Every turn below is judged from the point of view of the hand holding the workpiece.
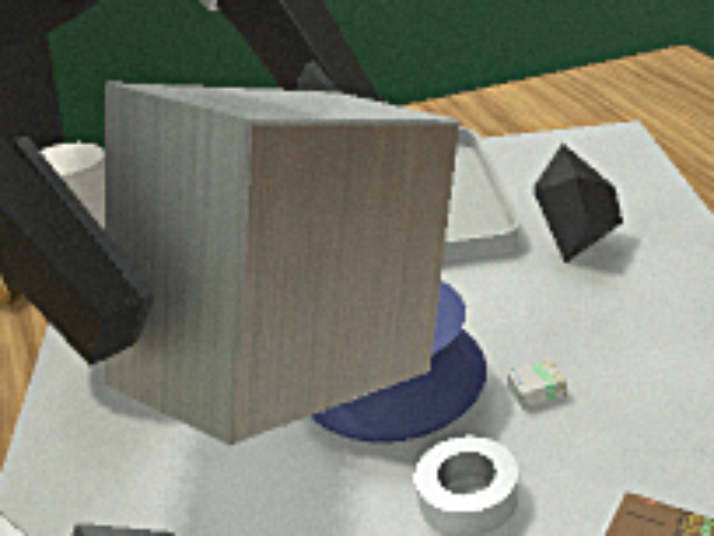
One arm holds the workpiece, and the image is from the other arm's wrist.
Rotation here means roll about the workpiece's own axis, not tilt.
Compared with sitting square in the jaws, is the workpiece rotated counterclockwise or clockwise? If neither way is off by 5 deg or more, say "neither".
counterclockwise
